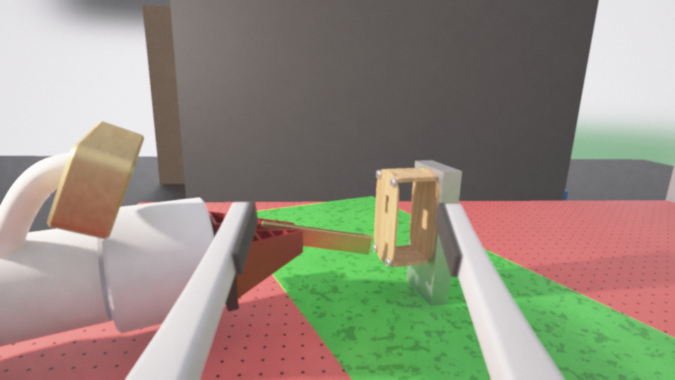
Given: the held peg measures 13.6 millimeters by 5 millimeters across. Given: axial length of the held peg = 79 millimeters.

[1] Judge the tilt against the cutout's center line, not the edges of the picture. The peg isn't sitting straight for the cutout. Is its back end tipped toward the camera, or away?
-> Away
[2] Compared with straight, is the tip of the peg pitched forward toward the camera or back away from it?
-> The tip is pitched forward toward the camera.
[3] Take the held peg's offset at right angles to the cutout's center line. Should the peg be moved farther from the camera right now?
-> No
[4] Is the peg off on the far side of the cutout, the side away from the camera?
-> Yes
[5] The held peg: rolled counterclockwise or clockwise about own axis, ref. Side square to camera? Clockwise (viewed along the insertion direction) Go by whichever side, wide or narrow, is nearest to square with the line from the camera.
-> clockwise
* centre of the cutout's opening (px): x=386, y=204
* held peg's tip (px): x=370, y=245
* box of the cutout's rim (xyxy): [384, 194, 388, 215]
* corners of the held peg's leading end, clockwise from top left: x=371, y=236, x=372, y=237, x=369, y=254, x=368, y=252
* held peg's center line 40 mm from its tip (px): x=315, y=237
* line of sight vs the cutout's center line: 67°
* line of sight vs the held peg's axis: 75°
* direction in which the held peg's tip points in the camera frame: [0.98, 0.15, 0.15]
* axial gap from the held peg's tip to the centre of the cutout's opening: 12.6 mm
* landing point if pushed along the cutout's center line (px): x=386, y=243
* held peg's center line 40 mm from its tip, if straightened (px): x=316, y=250
